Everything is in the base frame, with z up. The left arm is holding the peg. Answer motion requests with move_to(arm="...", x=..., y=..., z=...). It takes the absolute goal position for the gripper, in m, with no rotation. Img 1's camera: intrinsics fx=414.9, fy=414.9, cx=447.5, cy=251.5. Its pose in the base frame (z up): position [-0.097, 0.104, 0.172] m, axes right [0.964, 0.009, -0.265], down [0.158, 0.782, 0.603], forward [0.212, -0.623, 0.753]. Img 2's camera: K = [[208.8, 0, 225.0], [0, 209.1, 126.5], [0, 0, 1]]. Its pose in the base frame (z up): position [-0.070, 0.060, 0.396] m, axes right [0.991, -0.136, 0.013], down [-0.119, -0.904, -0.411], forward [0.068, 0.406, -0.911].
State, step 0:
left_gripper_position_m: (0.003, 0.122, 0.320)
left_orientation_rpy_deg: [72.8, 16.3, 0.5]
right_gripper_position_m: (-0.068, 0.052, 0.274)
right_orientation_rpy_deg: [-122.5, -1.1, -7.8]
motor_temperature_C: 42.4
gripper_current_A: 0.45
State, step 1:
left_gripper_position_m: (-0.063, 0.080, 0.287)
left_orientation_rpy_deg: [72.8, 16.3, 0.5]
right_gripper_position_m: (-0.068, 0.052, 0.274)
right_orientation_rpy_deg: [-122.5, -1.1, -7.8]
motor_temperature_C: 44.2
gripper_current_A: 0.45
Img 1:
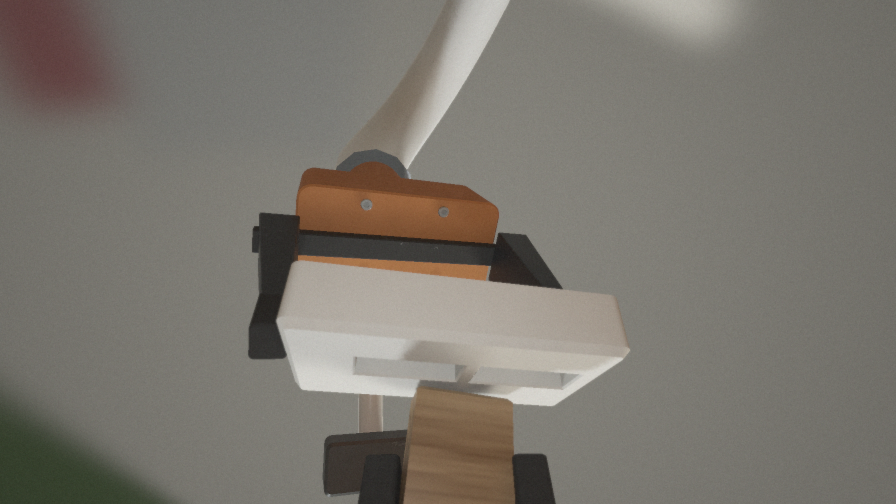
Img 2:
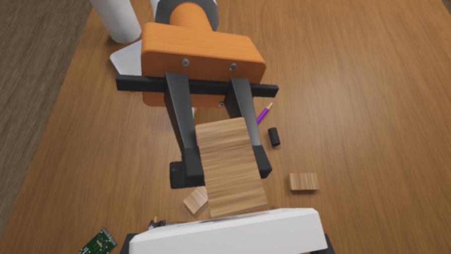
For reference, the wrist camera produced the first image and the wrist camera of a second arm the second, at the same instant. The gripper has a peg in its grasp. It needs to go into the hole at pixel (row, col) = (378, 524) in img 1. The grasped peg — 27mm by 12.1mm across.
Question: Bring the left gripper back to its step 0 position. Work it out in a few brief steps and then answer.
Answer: Now at (-0.063, 0.080, 0.287)
Move by (0.066, 0.042, 0.033)
x: -0.063 + 0.066 = 0.003
y: 0.080 + 0.042 = 0.122
z: 0.287 + 0.033 = 0.320
=> move_to(arm="left", x=0.003, y=0.122, z=0.320)

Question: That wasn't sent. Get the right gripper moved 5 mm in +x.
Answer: move_to(arm="right", x=-0.063, y=0.052, z=0.274)
